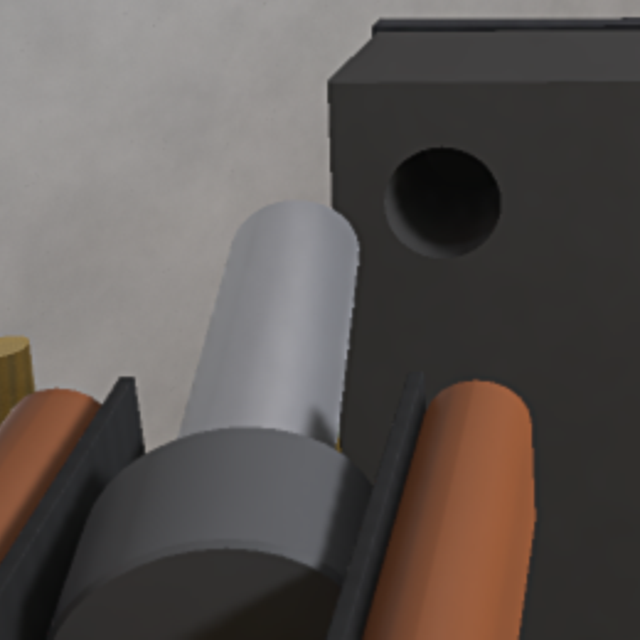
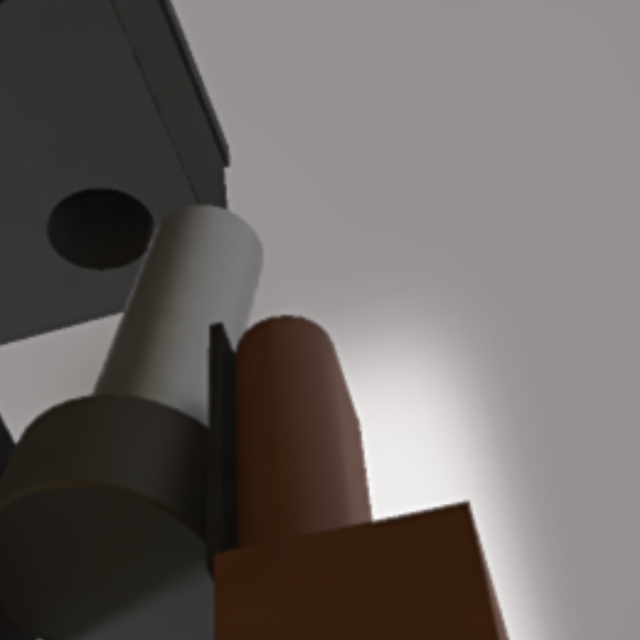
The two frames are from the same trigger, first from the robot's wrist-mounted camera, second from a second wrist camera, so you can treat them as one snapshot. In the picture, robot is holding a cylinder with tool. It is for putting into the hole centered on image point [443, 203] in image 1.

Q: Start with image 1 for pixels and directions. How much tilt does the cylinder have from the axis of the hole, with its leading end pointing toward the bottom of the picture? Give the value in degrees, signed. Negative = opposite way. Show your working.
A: Leading end at (296, 244)
50 mm back along its center line: (239, 537)
If it were straight, that would be at (142, 449)
The difference has a component of 101.0 px toward the bottom of the picture
At about 9.74 px/mm, that's 101.0 / 9.74 = 10.4 mm
Its rear end leans asin(10.4 / 50) = 12° that way, so its leading end points toward the top of the picture
So: -12
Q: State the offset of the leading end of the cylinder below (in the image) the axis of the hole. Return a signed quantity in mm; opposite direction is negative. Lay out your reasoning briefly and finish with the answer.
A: Leading end at (296, 244), hole at (443, 203)
Gap along the axis ≈ 11.9 mm
Pushed straight in, it lands at (321, 212)
Its miss has a component of 7.3 px toward the bottom of the picture
Scale that way ≈ 6.76 px/mm
Offset = 7.3 / 6.76 = 1.1 mm
So: 1.1
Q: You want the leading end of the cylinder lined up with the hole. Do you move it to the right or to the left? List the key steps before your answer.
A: Leading end at (296, 244), hole at (443, 203)
Gap along the axis ≈ 11.9 mm
Pushed straight in, it lands at (321, 212)
Its miss has a component of 121.9 px to the left
Scale that way ≈ 7.1 px/mm
Offset = 121.9 / 7.1 = 17.2 mm
So: Right
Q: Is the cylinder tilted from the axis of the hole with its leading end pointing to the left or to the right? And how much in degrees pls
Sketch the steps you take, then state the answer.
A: Leading end at (296, 244)
50 mm back along its center line: (239, 537)
If it were straight, that would be at (142, 449)
The difference has a component of 84.1 px to the right
At about 10.6 px/mm, that's 84.1 / 10.6 = 7.9 mm
Its rear end leans asin(7.9 / 50) = 9° that way, so its leading end points to the left
So: 9° left
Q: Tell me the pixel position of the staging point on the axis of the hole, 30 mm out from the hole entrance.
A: (397, 292)
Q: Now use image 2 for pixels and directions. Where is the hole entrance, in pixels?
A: (100, 230)
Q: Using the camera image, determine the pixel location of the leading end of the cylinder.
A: (209, 246)
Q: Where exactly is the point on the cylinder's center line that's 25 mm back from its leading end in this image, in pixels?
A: (175, 352)
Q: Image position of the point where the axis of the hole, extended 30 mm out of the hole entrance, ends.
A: (98, 374)
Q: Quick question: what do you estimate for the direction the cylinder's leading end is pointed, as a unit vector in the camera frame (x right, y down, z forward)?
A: [0.24, -0.60, 0.77]
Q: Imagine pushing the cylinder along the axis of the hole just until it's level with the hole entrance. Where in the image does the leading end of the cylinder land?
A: (205, 193)
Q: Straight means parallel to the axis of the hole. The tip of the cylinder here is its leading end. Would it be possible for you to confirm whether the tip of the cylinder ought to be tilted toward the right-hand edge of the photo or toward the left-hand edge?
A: It ought to be tilted toward the left-hand edge.
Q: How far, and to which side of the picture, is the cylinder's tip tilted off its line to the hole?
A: 13° to the right
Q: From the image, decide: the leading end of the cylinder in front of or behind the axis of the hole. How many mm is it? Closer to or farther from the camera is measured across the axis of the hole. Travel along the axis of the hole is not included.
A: 6.6 mm in front
